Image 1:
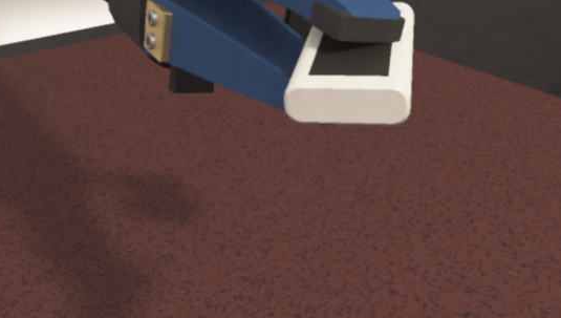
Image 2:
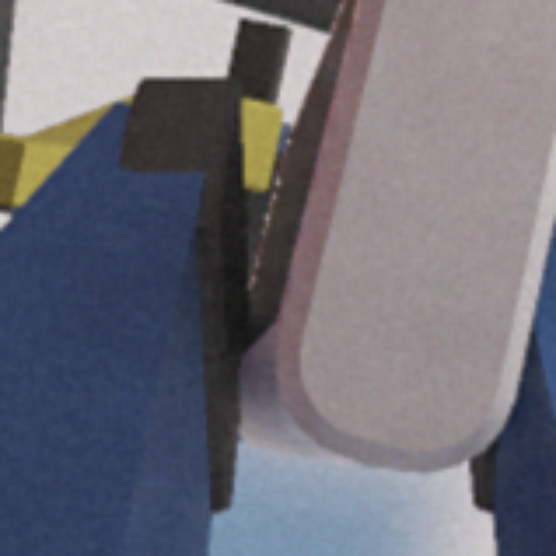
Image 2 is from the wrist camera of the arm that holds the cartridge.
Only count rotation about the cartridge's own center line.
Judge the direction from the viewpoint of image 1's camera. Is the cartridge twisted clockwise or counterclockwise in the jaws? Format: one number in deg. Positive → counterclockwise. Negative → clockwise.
14

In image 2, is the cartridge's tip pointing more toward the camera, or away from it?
away

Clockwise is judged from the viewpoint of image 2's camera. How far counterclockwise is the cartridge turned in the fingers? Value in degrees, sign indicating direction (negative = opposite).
-14

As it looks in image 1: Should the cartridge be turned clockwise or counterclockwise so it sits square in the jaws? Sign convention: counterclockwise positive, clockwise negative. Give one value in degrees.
-14

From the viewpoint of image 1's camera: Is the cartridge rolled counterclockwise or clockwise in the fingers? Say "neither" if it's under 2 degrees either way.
counterclockwise
